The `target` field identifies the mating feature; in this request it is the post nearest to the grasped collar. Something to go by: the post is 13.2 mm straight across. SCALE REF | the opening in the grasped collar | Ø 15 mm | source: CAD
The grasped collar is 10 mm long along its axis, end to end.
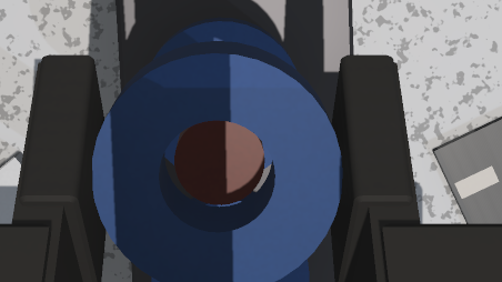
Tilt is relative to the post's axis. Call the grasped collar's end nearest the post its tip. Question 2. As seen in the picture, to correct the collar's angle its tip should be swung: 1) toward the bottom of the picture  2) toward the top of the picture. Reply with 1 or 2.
1
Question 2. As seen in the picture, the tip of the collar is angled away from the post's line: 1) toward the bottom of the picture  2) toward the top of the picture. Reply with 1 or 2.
2
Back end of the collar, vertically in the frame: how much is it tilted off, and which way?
3°, down
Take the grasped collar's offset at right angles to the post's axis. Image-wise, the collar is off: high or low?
High
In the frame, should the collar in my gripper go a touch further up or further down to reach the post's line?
down
